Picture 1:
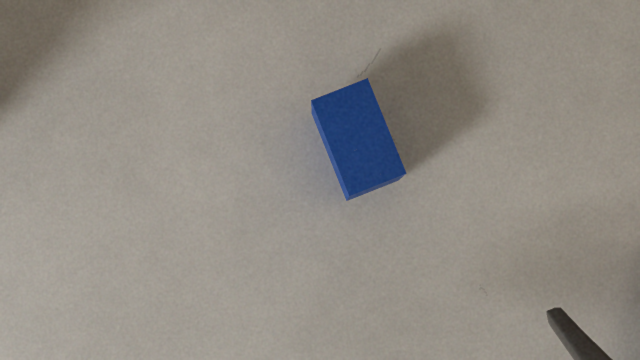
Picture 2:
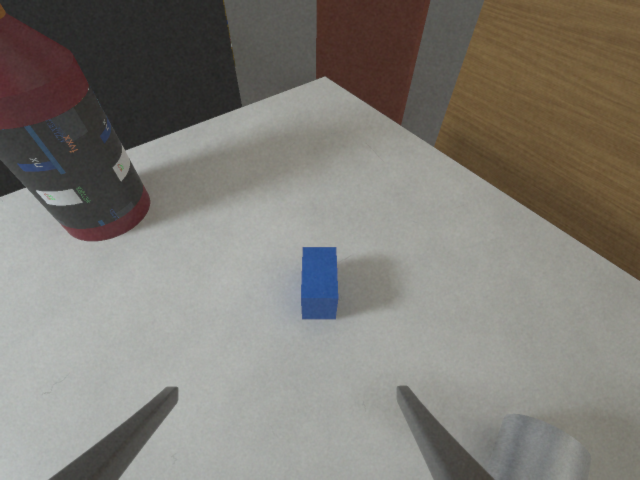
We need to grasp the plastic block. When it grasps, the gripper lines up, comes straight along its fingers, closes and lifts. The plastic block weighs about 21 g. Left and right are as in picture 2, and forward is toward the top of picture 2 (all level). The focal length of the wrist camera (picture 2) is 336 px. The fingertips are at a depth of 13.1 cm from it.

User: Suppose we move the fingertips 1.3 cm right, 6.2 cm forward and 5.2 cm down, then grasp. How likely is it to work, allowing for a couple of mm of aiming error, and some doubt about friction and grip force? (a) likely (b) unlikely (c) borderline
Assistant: a

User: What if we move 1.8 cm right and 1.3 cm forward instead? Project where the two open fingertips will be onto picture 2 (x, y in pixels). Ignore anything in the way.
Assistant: [229, 361] and [434, 360]
